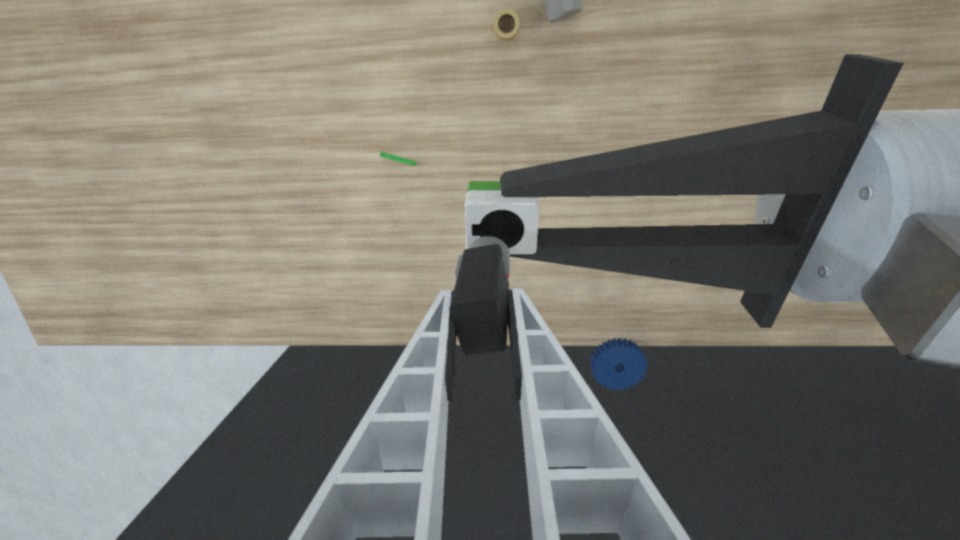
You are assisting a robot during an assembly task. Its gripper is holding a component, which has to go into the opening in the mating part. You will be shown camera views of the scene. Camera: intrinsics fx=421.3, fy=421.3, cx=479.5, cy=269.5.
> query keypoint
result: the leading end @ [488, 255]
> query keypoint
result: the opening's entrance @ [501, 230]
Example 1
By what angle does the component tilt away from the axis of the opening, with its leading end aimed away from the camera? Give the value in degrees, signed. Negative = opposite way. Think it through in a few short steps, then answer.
Leading end at [488, 255]
30 mm back along its center line: [482, 296]
If it were straight, that would be at [486, 302]
The difference has a component of 5.6 px toward the camera
At about 2.32 px/mm, that's 5.6 / 2.32 = 2.4 mm
Its rear end leans asin(2.4 / 30) = 5° that way, so its leading end points away from the camera
Answer: +5

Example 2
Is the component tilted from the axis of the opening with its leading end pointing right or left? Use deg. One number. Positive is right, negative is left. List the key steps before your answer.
Leading end at [488, 255]
30 mm back along its center line: [482, 296]
If it were straight, that would be at [486, 302]
The difference has a component of 4.0 px left
At about 2.96 px/mm, that's 4.0 / 2.96 = 1.4 mm
Its rear end leans asin(1.4 / 30) = 3° that way, so its leading end points right
Answer: +3

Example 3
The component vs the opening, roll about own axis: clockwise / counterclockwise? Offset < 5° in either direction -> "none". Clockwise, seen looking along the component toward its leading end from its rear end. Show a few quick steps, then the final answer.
Across its leading end, its midline runs from [465, 258] to [512, 251]
Matched to the opening, that would run from [464, 254] to [512, 255]
So it's rolled about 12° counterclockwise
Answer: Counterclockwise

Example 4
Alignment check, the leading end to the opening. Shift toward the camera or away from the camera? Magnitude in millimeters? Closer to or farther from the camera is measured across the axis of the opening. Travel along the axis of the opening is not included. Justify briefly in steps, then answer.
Leading end at [488, 255], opening at [501, 230]
Gap along the axis ≈ 5.4 mm
Pushed straight in, it lands at [488, 247]
Its miss has a component of 17.9 px away from the camera
Scale that way ≈ 2.15 px/mm
Offset = 17.9 / 2.15 = 8.3 mm
Answer: Toward, 8.3 mm

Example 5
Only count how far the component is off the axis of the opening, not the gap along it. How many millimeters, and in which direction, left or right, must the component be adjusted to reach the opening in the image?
5.1 mm, right

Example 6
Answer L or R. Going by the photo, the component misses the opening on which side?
L

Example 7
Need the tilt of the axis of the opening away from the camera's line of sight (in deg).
29°

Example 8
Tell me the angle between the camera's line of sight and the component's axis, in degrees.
28°
